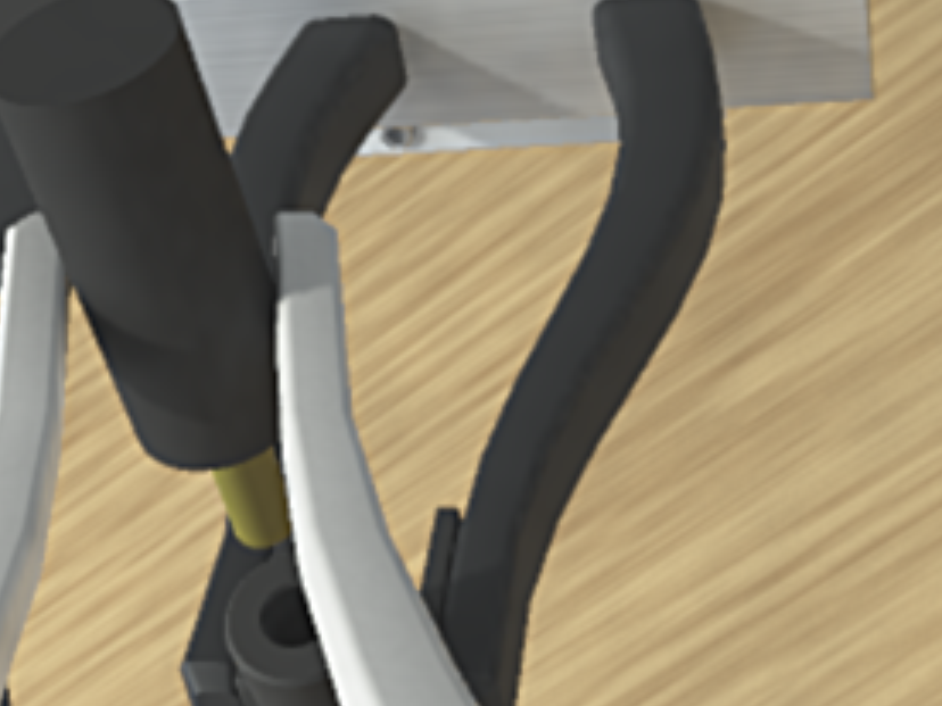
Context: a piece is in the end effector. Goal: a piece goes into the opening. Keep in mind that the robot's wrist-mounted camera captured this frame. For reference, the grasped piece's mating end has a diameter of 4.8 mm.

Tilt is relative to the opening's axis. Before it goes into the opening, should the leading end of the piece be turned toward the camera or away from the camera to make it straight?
away

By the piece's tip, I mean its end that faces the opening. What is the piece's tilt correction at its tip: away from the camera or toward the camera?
The tip needs 8° away from the camera.

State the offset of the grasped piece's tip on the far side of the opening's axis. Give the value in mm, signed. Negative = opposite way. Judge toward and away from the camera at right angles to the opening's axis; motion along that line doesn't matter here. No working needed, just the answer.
2.2
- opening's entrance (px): (296, 614)
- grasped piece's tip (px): (266, 524)
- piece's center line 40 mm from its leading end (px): (105, 104)
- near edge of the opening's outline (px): (308, 641)
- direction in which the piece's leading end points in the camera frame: [0.28, 0.79, 0.54]
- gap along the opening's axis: 9.1 mm
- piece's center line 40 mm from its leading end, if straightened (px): (103, 166)
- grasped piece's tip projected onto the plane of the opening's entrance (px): (295, 587)
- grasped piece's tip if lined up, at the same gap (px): (266, 550)
